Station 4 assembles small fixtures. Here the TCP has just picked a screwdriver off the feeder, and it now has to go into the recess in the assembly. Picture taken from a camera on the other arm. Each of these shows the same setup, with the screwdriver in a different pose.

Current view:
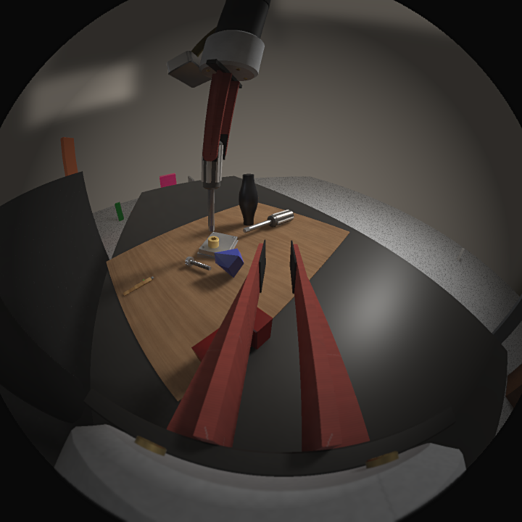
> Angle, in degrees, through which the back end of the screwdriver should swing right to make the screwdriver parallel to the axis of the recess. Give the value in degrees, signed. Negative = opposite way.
+3
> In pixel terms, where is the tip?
(211,230)
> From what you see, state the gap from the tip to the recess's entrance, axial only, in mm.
14.5

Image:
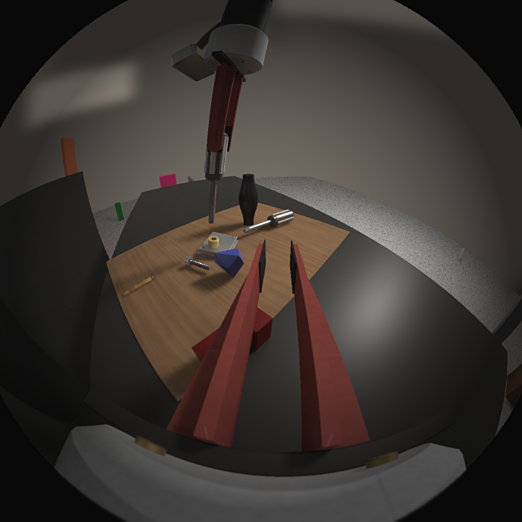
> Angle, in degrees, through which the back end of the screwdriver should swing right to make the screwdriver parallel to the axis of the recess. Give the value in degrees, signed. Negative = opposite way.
0
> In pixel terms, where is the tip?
(211,222)
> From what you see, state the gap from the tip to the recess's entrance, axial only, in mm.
26.3

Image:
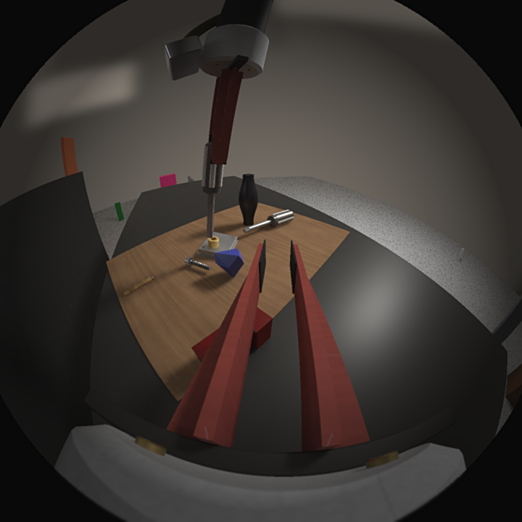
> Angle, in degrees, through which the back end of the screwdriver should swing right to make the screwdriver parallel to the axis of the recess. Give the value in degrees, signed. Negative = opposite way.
0
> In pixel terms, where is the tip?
(209,236)
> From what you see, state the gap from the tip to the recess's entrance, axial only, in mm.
13.1

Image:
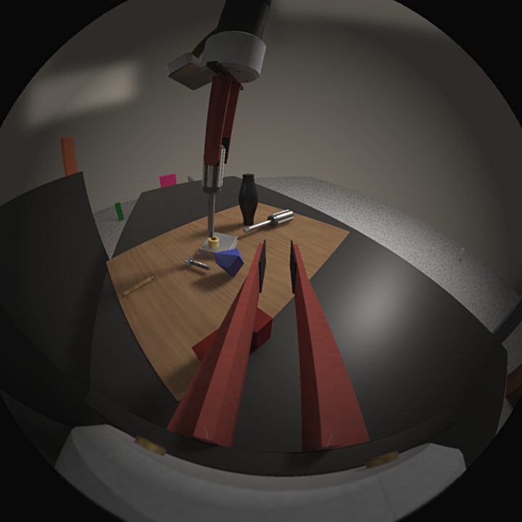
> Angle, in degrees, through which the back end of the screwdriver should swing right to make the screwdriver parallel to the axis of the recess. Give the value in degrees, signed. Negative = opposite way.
+1
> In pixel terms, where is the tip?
(210,236)
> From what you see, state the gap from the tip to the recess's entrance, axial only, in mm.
10.0
